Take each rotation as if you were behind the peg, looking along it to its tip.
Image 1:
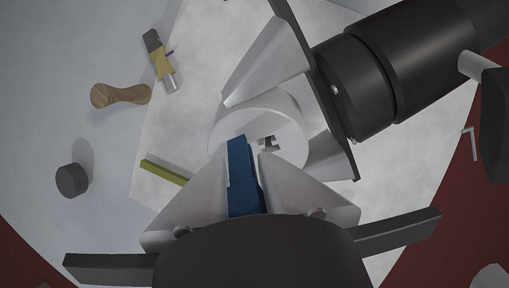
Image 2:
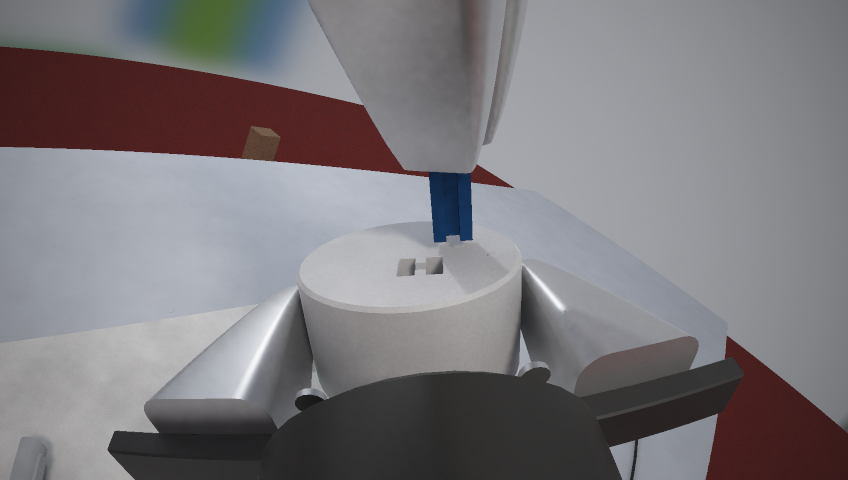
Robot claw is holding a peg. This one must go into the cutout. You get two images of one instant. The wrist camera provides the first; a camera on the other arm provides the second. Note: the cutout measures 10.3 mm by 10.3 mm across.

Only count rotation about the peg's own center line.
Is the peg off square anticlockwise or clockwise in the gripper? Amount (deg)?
Anticlockwise, 19 degrees
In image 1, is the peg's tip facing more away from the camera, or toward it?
Away
